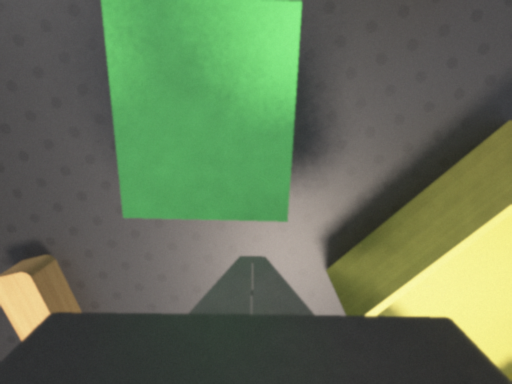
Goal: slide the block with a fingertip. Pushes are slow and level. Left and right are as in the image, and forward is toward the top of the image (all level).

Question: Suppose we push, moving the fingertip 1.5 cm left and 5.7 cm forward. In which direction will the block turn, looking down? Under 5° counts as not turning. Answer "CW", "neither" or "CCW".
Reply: neither
